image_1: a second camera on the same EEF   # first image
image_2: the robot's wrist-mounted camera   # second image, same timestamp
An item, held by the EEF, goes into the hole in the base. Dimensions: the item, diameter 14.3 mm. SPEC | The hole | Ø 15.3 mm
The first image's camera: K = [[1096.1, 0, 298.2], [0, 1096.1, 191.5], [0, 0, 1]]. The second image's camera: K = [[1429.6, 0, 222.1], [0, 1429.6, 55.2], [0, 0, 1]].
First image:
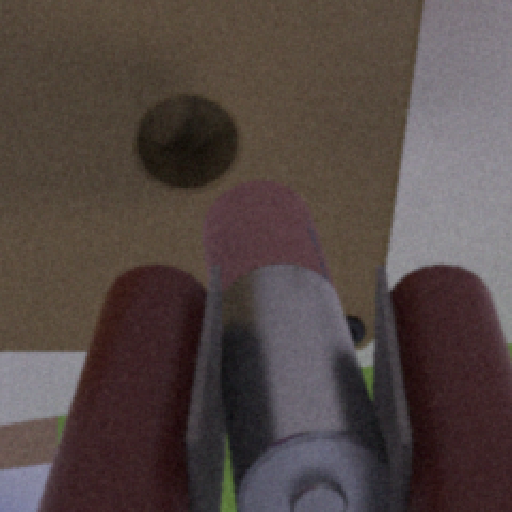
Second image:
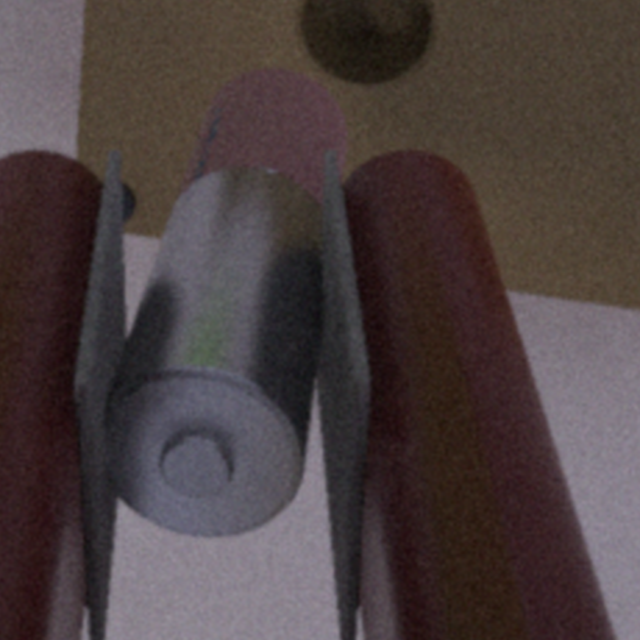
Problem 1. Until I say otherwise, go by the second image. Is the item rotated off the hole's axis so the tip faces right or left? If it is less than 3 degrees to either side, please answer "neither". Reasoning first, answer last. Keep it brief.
Tip at [275, 132]
50 mm back along its center line: [198, 457]
If it were straight, that would be at [200, 458]
The difference has a component of 2.3 px left
At about 14.89 px/mm, that's 2.3 / 14.89 = 0.2 mm
Its back end leans asin(0.2 / 50) = 0° that way
=> neither

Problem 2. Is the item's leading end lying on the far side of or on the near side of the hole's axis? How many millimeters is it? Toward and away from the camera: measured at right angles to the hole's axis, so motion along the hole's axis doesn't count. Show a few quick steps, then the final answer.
The second image: tip at [275, 132], hole at [365, 27]
The first image: tip at [257, 229], hole at [187, 145]
Let g be the gap along the axis, d the offset away from the second image's camera, and s the offset to the right in the second image
s ≈ -7.6 mm
In the second image it looks 11.3 mm out along the axis: 0.37 g + 0.93 d + 0.06 s = 11.3
In the first image it looks 11.6 mm out along the axis: 0.4 g - 0.9 d - 0.17 s = 11.6
Solving: g = 28.6 mm, d = 1.3 mm
=> Far side, 1.3 mm
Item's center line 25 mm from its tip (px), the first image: [282, 338]
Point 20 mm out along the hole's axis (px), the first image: [194, 204]
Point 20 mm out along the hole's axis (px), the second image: [357, 99]
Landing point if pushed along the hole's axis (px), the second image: [299, 26]
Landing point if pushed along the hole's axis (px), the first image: [238, 140]
